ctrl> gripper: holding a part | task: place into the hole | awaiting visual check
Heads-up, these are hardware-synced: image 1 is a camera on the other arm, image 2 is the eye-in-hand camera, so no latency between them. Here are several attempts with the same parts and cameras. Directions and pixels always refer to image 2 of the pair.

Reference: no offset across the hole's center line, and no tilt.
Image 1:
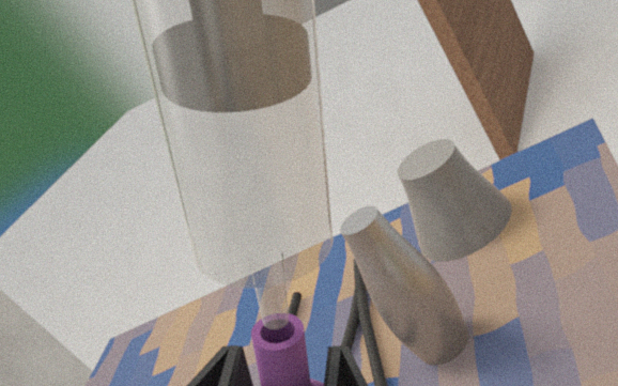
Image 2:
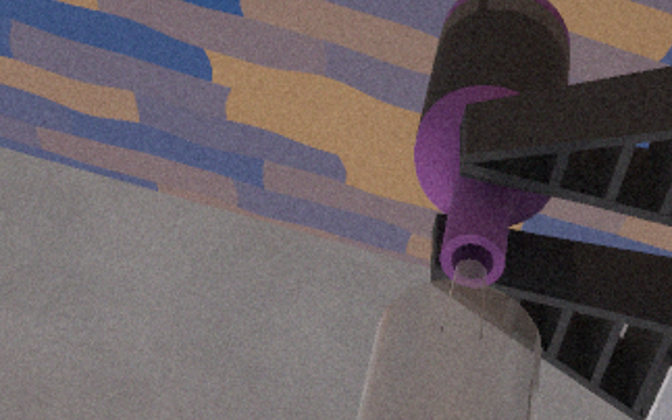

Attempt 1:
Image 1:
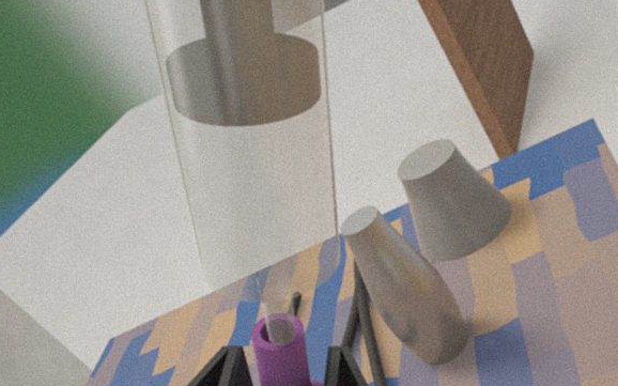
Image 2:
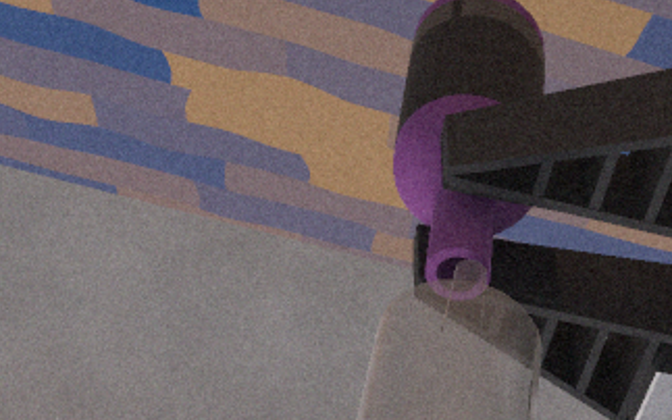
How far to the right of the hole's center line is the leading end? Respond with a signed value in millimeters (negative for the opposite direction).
1.9
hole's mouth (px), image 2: [457, 274]
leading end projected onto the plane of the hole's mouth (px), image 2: [470, 271]

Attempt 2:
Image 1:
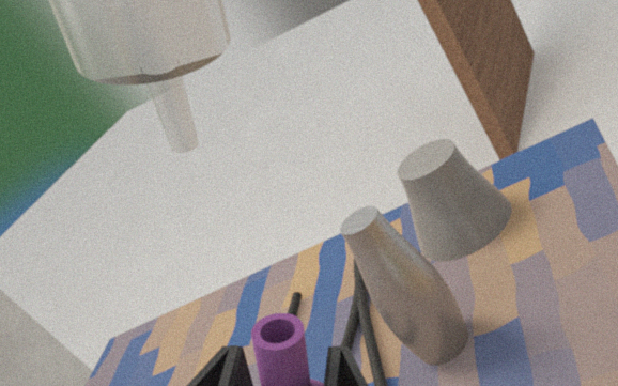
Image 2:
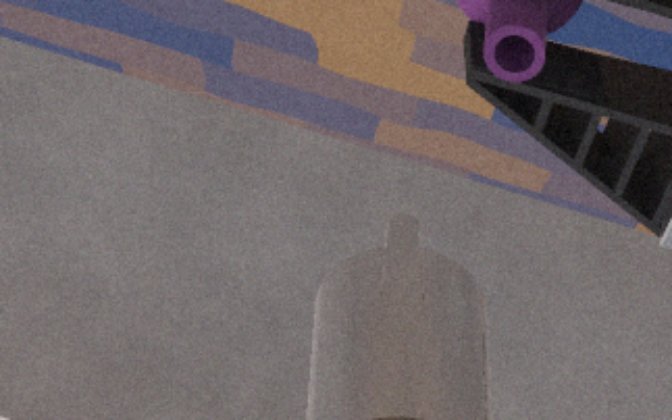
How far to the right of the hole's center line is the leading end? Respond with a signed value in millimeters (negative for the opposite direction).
-14.2
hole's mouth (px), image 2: [514, 54]
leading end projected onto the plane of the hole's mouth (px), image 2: [420, 107]
